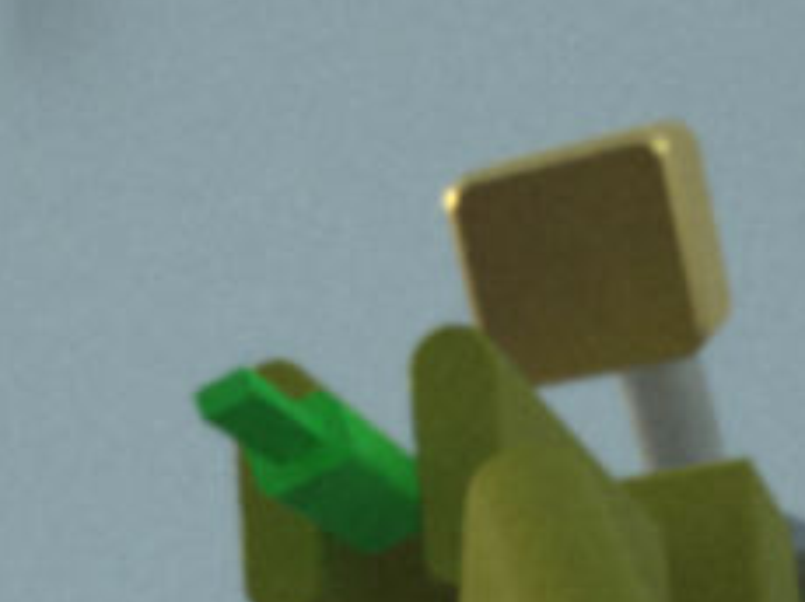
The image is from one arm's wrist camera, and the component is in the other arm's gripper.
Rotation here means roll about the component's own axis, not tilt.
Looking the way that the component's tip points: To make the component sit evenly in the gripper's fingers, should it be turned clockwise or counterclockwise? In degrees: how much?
Counterclockwise, 17°
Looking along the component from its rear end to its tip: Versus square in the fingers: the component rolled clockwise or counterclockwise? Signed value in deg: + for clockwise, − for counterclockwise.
17
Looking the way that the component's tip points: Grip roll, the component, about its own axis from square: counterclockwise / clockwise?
Clockwise
